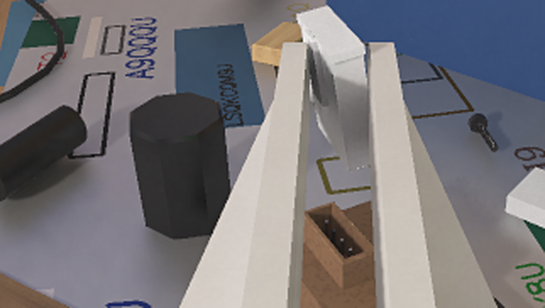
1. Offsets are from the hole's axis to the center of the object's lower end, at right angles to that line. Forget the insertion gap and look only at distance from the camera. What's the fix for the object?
Move it away from the camera.
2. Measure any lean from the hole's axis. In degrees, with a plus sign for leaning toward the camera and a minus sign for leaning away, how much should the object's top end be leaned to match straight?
-3°
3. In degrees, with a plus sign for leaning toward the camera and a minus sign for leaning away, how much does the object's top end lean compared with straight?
+3°
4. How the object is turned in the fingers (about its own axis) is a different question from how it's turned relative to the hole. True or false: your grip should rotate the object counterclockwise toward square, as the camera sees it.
False
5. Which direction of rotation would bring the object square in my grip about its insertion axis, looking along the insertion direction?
Clockwise
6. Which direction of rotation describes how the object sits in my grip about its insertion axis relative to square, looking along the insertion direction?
Counterclockwise
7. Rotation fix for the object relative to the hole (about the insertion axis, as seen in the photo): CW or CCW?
CCW
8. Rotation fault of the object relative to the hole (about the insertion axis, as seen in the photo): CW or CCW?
CW
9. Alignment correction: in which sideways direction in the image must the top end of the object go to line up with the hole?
Right
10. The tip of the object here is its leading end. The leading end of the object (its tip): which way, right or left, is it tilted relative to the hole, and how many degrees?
Right, 7°
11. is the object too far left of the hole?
no
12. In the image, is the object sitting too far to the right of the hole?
Yes
